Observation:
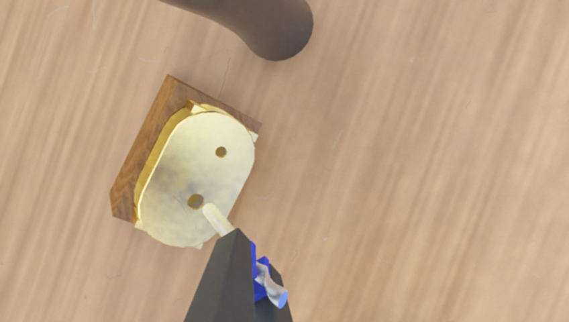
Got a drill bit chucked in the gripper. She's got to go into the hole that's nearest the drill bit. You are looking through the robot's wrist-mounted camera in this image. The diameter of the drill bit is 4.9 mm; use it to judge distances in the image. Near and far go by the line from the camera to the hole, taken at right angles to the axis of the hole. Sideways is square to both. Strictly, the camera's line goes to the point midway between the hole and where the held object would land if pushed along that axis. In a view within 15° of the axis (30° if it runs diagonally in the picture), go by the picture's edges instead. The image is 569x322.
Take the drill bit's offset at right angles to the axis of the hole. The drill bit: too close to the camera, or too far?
Too close
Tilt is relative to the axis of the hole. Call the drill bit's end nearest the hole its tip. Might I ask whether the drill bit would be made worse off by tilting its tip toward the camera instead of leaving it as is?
Yes
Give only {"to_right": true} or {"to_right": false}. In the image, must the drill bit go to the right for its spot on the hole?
{"to_right": false}
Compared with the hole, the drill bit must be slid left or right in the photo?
Left
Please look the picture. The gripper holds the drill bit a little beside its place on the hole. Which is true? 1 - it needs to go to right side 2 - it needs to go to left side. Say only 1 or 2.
2
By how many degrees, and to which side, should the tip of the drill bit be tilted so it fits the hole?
3.2° to the right
